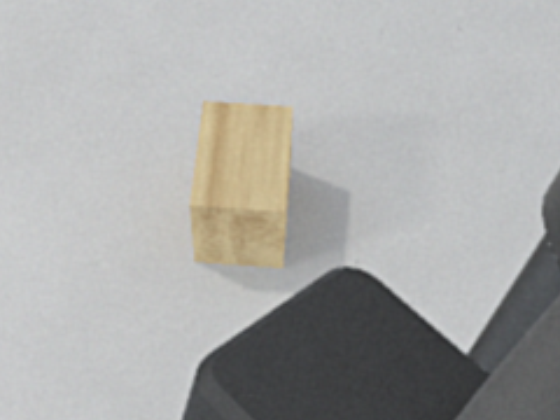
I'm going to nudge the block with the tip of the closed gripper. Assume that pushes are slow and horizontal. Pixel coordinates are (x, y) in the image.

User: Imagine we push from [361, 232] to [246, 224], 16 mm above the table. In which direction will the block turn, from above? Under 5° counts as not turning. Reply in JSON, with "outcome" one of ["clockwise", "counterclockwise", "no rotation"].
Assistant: {"outcome": "clockwise"}
